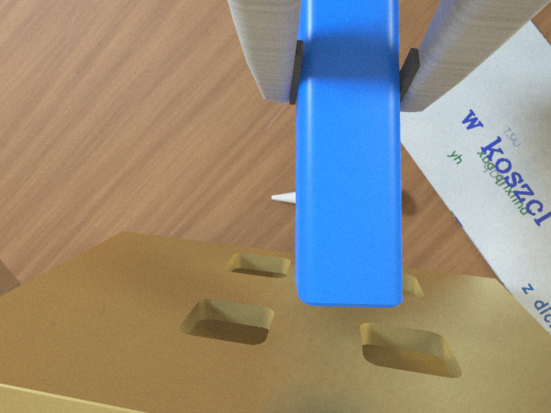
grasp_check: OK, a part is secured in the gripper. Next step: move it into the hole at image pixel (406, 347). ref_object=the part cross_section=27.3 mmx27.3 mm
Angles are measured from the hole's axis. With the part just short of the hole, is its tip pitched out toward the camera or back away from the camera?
Out toward the camera

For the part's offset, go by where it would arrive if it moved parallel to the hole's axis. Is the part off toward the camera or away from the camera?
toward the camera

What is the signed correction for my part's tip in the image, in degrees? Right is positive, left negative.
-4.9°

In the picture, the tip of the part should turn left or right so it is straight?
left

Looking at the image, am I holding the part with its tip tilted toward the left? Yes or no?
No

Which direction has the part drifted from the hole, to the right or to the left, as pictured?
It has drifted to the left.

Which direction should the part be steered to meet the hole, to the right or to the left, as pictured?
It should be steered to the right.

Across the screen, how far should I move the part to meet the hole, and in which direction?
18.9 mm to the right
